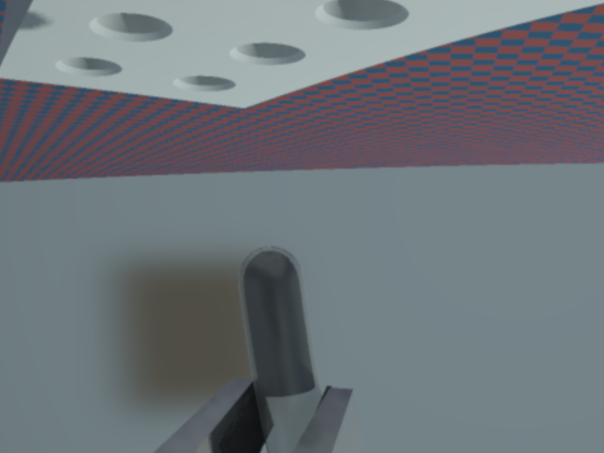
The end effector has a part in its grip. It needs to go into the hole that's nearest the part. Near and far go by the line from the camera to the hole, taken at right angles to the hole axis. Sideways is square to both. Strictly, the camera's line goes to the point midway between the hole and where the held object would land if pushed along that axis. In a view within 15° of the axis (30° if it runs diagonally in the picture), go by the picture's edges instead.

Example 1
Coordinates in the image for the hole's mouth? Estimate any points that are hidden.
[267, 54]

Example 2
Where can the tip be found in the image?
[267, 246]

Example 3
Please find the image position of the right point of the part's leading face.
[273, 246]

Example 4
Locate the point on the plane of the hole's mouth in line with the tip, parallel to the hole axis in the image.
[270, 43]

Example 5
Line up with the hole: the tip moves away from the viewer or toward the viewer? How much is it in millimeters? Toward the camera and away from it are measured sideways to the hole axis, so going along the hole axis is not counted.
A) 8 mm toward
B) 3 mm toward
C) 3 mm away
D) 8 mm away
D

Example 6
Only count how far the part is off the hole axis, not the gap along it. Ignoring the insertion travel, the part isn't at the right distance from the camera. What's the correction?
Move it farther from the camera.

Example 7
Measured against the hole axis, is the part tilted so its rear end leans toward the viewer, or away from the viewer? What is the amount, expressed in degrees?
2° toward

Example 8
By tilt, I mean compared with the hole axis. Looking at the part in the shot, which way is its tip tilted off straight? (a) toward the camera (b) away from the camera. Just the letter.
b

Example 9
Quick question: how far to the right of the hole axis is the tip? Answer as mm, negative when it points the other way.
0
